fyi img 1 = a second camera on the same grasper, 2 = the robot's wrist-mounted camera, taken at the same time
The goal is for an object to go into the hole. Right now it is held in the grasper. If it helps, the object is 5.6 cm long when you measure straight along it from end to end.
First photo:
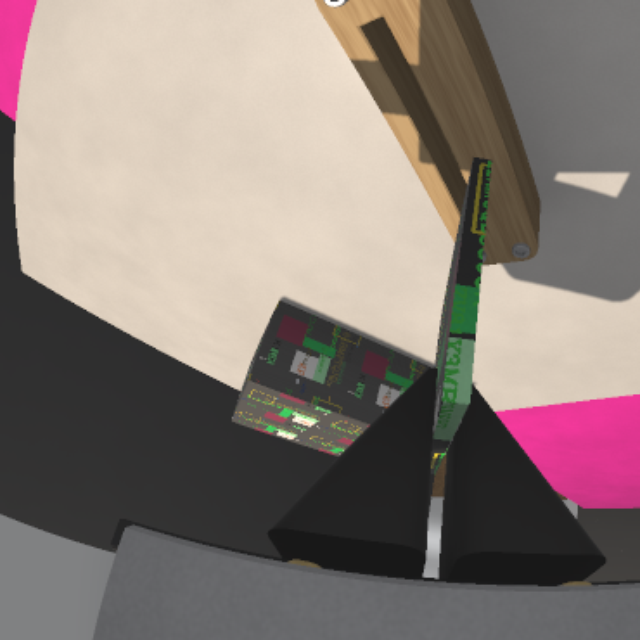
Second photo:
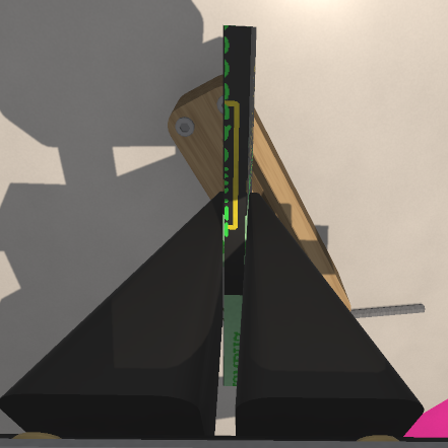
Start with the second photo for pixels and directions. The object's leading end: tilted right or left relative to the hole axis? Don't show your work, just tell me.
Right

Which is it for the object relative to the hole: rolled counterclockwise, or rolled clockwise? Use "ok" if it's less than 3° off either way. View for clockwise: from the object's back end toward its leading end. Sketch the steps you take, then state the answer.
Across its leading end, its midline runs from [238, 156] to [252, 157]
Matched to the hole, that would run from [239, 160] to [252, 154]
So it's rolled about 29° clockwise
Answer: Clockwise

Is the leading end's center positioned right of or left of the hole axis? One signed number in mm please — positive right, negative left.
-7.6

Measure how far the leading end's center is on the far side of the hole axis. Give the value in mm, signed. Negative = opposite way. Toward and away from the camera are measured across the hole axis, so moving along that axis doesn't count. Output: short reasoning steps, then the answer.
The second photo: leading end at [245, 157], hole at [281, 224]
The first photo: leading end at [460, 253], hole at [433, 139]
Let g be the gap along the axis, d the offset away from the second photo's camera, and s the offset to the right in the second photo
s ≈ -7.6 mm
In the second photo it looks -21.2 mm out along the axis: 0.45 g + 0.89 d + 0.05 s = -21.2
In the first photo it looks 27.1 mm out along the axis: 0.53 g - 0.77 d + 0.34 s = 27.1
Solving: g = 12.7 mm, d = -29.8 mm
Answer: -29.8

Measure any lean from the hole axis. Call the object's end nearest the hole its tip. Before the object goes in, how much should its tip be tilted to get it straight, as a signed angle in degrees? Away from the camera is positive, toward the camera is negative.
-3°

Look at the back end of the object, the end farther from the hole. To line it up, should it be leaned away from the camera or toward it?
Away
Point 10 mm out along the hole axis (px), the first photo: [424, 159]
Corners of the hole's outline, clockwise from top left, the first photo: [359, 27], [382, 16], [487, 231], [469, 234]
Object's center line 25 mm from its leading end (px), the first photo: [450, 329]
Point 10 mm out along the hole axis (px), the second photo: [283, 238]
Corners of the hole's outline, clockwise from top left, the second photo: [223, 140], [240, 131], [327, 293], [313, 299]
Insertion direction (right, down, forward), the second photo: [-0.10, -0.48, 0.87]
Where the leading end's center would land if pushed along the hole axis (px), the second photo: [244, 144]
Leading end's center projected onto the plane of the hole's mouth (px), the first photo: [466, 224]
